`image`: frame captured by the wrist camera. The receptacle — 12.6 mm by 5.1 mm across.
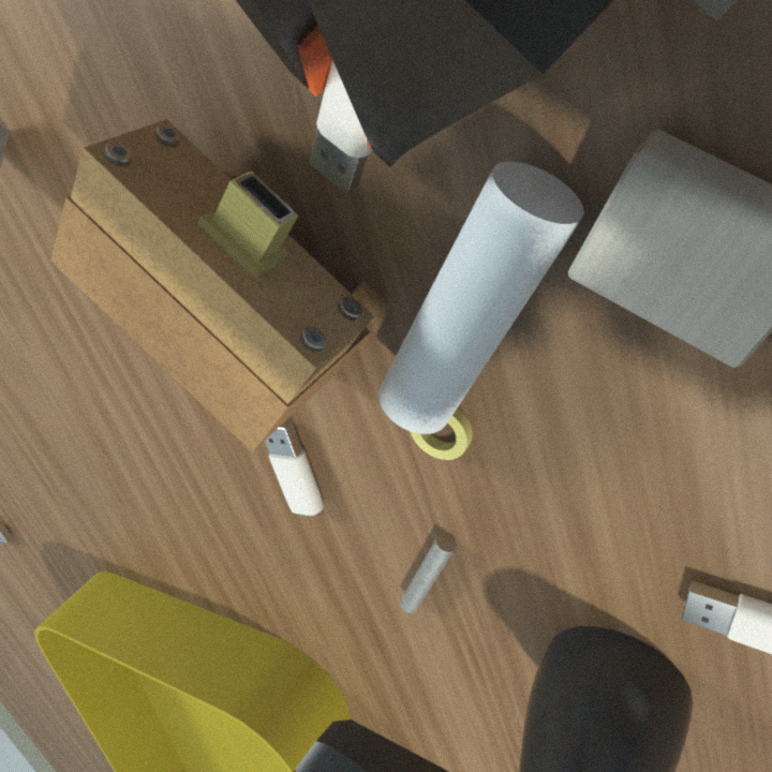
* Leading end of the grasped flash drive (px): (333, 174)
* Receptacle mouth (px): (265, 197)
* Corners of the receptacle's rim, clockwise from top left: (239, 182), (252, 175), (291, 212), (278, 219)
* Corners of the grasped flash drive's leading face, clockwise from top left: (308, 164), (320, 155), (358, 185), (347, 194)
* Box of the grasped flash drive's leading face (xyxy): [308, 155, 358, 194]
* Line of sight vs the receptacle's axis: 51.9 deg
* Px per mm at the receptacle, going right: 4.5
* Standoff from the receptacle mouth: 8 mm
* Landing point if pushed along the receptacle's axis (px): (320, 197)
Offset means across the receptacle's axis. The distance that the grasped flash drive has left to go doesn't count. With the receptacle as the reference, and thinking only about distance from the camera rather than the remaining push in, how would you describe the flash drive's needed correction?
Closer to the camera
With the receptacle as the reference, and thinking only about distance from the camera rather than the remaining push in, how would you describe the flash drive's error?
Further from the camera than the target
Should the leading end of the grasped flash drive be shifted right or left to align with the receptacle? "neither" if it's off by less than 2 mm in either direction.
Left
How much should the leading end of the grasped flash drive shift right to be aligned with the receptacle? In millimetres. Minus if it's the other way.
-11
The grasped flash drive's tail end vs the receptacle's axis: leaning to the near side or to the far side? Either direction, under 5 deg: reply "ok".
Near side
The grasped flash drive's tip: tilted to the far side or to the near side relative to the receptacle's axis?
Far side
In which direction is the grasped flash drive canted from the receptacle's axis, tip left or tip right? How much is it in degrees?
11.1 deg right
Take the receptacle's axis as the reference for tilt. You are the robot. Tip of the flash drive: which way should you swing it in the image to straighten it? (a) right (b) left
b
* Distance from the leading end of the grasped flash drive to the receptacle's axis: 16 mm
